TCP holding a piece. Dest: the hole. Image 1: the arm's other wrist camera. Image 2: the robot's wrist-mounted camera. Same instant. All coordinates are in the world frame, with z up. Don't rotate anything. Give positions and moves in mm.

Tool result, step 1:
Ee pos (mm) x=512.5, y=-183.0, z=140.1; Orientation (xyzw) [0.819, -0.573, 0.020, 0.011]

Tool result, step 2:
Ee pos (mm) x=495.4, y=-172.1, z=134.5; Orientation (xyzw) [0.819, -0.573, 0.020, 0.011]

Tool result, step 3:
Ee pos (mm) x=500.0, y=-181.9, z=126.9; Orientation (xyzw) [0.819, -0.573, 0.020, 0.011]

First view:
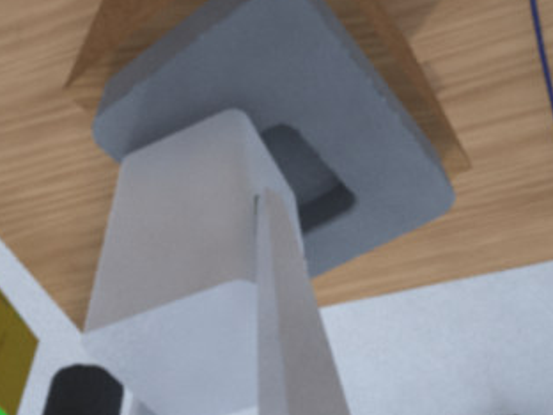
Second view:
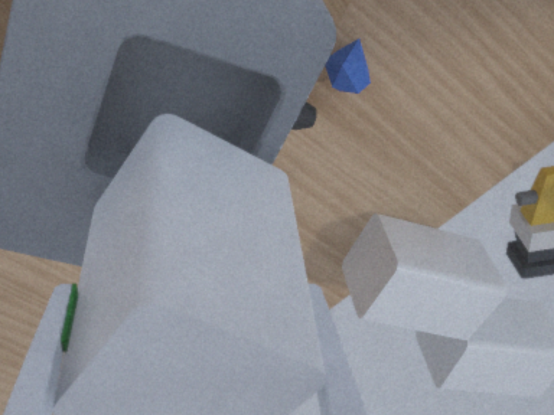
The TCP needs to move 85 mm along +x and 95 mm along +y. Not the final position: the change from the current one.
x=85.0, y=95.0, z=0.0

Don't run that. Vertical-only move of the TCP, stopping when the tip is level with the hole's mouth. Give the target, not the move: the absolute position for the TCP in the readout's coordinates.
x=500.0, y=-181.9, z=124.1

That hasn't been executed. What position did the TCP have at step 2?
x=495.4, y=-172.1, z=134.5
